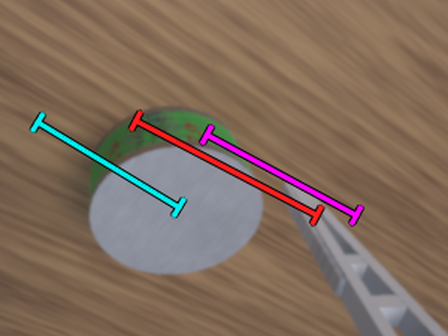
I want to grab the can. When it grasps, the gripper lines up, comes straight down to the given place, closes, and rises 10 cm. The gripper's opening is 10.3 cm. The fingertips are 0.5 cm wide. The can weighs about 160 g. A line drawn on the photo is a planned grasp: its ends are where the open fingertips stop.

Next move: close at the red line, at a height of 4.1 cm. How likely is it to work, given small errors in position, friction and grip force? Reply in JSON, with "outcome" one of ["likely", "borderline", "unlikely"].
{"outcome": "unlikely"}
